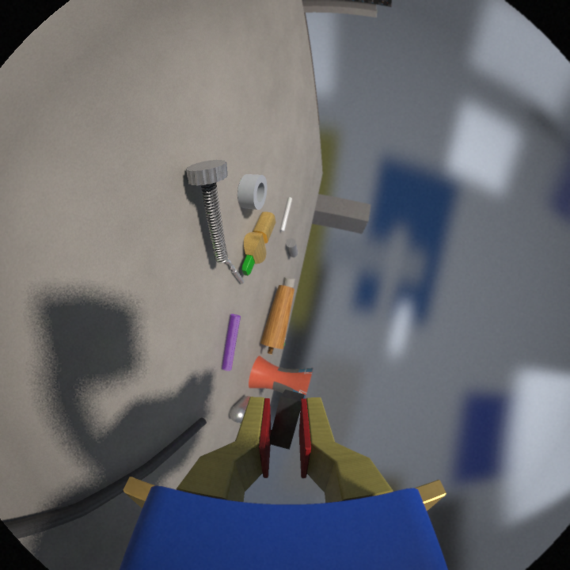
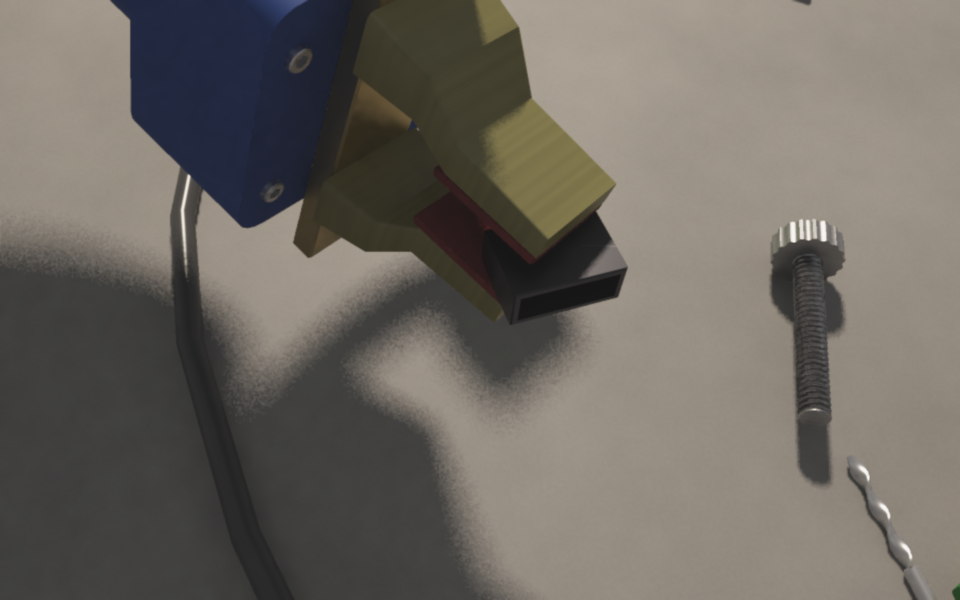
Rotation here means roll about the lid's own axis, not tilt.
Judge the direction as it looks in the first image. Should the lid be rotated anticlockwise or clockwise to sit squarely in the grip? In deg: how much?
anticlockwise, 13°
